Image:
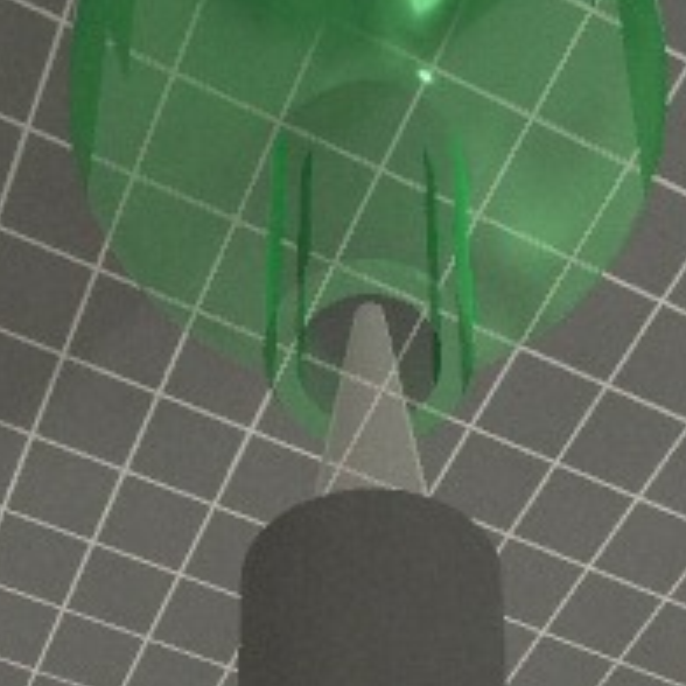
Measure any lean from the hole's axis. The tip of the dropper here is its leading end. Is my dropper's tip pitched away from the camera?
No.

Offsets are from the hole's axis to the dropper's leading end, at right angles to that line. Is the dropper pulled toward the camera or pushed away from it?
pulled

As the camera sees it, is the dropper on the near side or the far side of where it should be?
the near side

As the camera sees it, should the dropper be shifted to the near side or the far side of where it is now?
the far side
